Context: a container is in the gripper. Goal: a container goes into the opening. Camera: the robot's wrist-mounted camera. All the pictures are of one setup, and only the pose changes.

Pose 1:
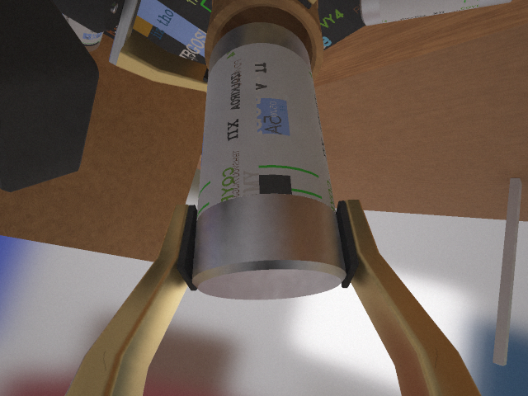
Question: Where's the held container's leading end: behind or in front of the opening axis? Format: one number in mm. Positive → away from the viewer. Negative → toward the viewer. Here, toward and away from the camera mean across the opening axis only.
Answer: -1.9
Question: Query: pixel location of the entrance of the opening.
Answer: (264, 60)

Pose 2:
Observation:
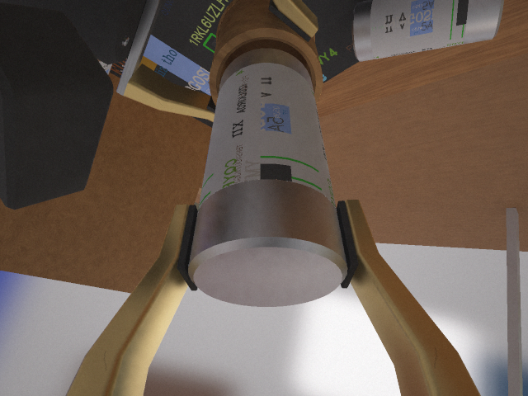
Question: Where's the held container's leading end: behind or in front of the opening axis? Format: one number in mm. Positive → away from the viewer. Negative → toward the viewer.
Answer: 0.0
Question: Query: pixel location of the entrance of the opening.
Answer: (265, 89)

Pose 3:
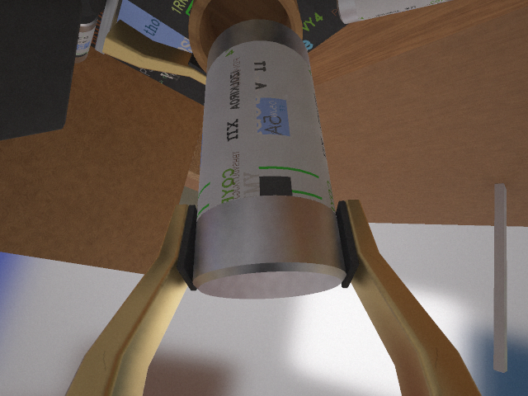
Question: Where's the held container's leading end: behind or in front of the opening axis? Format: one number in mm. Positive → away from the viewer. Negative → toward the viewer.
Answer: -0.3
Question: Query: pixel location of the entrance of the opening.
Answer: (246, 41)

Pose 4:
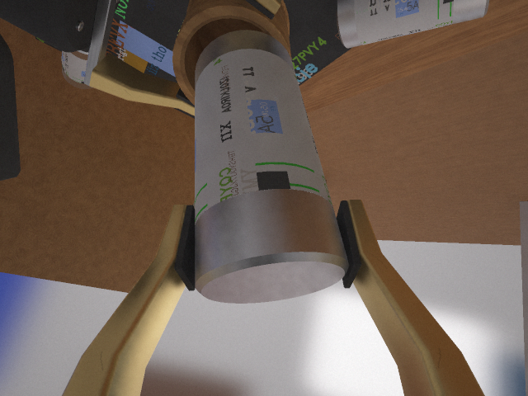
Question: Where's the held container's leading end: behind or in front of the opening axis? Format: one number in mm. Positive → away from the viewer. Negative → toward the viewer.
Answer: -2.0
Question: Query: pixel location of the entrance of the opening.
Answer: (233, 73)

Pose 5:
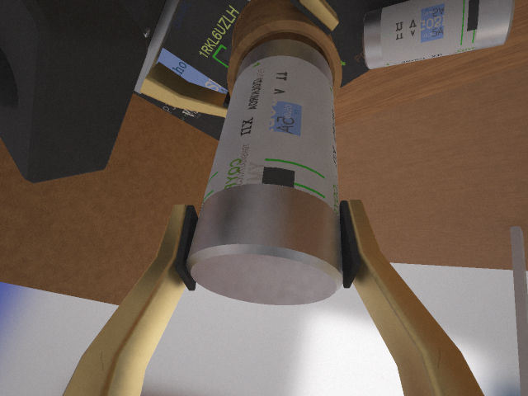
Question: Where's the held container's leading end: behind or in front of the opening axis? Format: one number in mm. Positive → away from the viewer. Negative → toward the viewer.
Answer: -2.6
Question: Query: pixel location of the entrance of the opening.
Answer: (284, 84)

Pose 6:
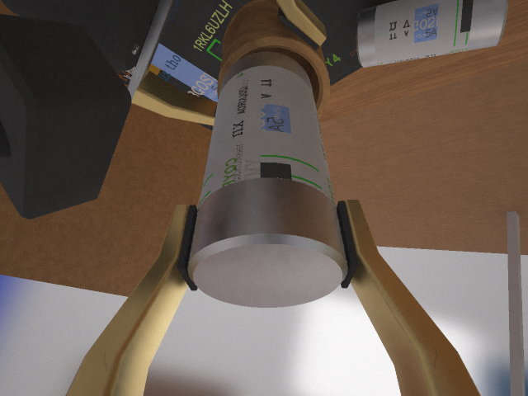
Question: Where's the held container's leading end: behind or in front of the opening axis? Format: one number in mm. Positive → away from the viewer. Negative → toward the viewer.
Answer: -1.3
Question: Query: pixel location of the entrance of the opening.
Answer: (273, 96)

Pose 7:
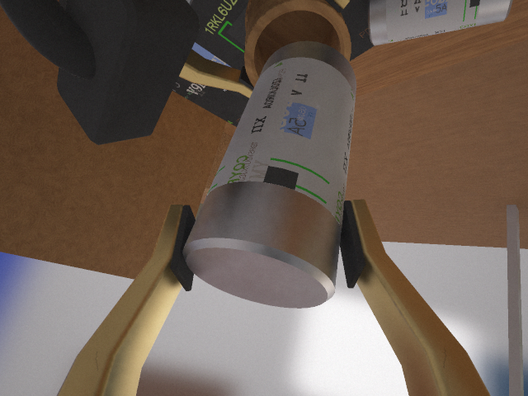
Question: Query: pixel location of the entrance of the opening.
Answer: (297, 60)
